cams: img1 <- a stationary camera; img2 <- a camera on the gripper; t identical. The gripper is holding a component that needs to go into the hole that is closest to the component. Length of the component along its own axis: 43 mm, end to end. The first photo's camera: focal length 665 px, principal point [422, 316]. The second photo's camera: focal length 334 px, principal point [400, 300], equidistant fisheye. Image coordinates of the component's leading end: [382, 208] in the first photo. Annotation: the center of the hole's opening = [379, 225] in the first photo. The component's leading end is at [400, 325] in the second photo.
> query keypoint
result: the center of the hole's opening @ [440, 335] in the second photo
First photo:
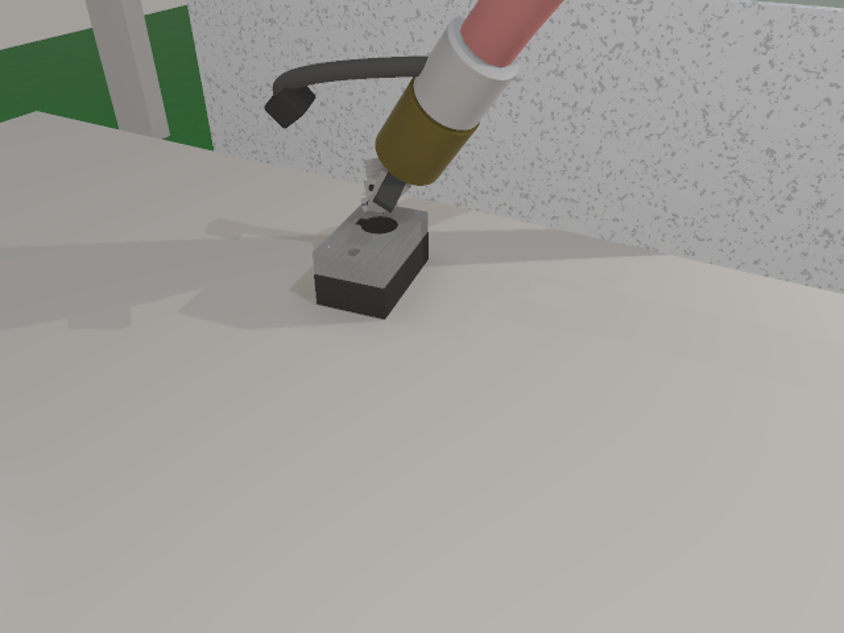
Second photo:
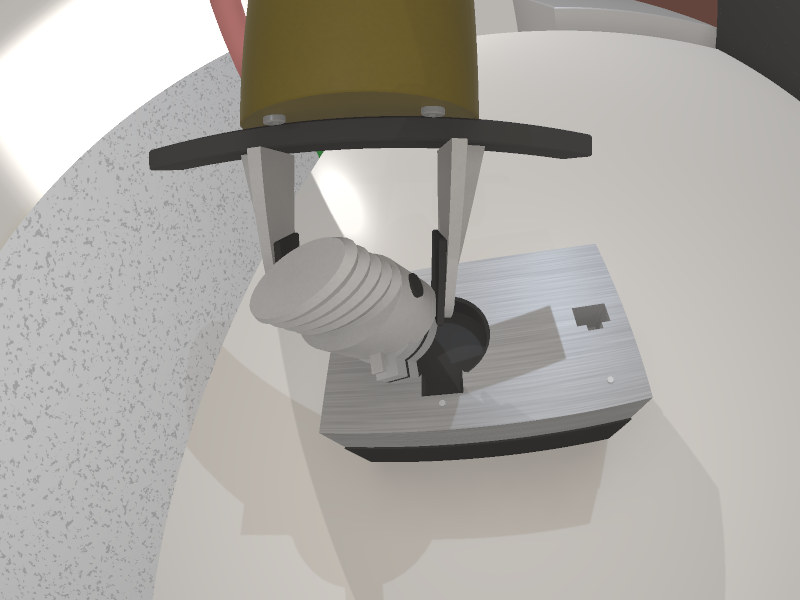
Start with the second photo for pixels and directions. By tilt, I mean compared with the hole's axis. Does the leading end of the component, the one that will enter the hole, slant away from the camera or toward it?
away

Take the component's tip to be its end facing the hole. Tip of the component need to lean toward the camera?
Yes

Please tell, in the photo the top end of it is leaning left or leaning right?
left

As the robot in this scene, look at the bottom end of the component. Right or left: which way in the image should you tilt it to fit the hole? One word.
left

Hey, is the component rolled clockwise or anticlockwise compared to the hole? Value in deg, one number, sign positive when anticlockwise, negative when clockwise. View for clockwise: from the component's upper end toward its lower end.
+4

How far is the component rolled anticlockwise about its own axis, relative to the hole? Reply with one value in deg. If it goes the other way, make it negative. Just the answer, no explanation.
+4
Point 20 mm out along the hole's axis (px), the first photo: [378, 204]
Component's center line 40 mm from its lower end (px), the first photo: [375, 162]
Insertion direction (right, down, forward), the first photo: [-0.01, 0.82, 0.58]
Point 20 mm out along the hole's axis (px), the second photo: [428, 300]
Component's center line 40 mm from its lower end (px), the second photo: [301, 284]
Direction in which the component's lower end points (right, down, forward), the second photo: [0.54, 0.27, 0.80]
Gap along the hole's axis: 11 mm
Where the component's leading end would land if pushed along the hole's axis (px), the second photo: [408, 341]
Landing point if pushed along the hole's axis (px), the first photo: [383, 219]

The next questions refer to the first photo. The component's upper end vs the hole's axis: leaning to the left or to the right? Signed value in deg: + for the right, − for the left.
-8

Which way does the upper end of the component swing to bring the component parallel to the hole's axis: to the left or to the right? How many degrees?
Right, 8°
